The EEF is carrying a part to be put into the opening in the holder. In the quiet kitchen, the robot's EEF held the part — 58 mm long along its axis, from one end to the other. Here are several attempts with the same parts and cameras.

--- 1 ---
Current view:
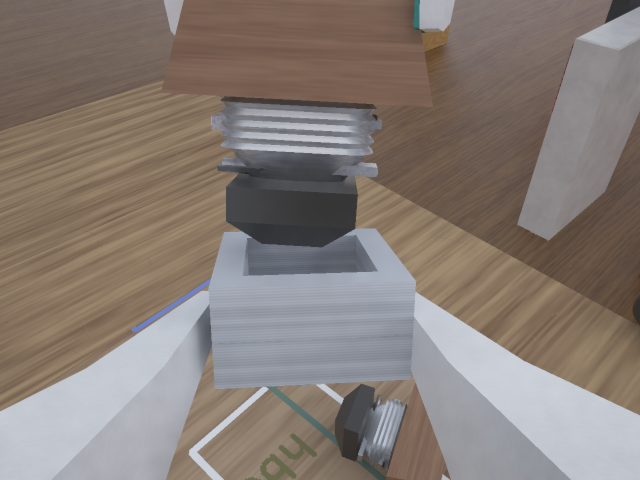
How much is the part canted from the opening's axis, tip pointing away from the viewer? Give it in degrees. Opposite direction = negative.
1.5
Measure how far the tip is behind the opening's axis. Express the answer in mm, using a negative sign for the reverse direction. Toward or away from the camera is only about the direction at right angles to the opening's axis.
-0.2
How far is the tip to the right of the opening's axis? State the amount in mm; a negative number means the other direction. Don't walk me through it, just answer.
-2.9
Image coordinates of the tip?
(294, 236)

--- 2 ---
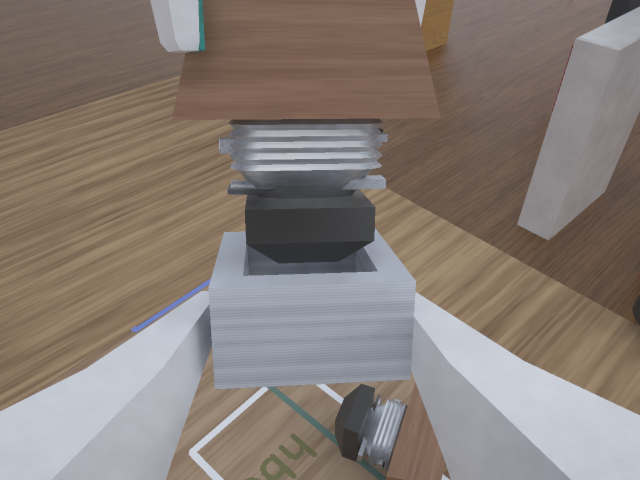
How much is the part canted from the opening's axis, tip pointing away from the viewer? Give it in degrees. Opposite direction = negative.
0.0
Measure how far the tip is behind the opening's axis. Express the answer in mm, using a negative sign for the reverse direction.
-0.8
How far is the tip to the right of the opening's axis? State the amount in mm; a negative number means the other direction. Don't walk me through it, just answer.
0.0
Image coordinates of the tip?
(306, 253)

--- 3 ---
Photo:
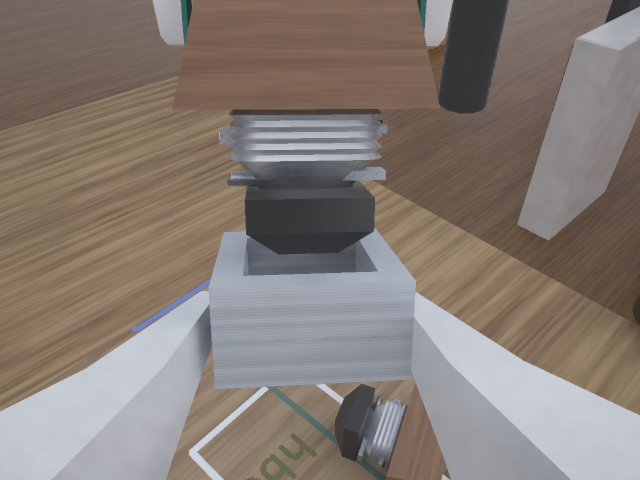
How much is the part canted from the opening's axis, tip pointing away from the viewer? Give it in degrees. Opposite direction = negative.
0.0
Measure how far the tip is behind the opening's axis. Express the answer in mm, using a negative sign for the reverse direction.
0.0
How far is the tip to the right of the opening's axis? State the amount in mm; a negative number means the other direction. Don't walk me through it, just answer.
0.0
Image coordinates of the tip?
(306, 245)

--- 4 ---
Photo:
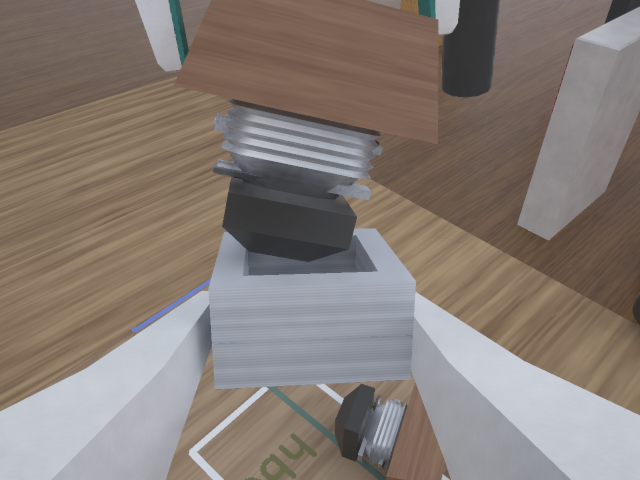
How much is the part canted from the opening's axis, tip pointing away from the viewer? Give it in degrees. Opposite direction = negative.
1.2
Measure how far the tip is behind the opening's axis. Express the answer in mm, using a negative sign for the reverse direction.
-0.9
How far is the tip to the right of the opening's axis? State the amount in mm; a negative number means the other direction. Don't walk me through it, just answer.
-7.0
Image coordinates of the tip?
(277, 247)

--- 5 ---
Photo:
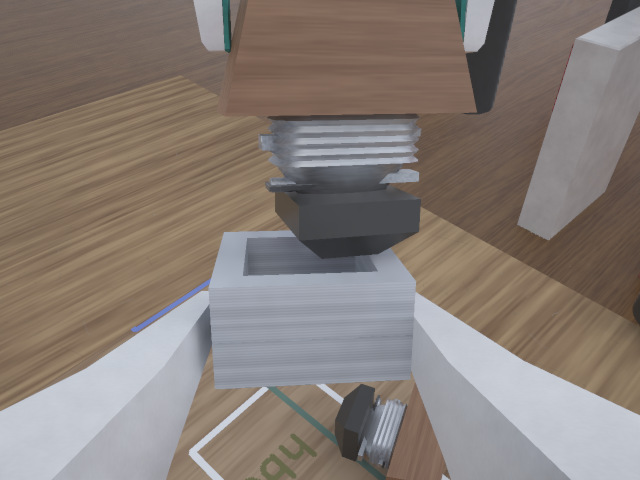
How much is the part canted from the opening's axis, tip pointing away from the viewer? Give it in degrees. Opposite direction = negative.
0.0
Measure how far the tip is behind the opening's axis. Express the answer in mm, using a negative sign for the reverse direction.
1.3
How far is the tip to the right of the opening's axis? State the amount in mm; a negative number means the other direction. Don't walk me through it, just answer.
8.8
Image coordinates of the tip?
(341, 248)
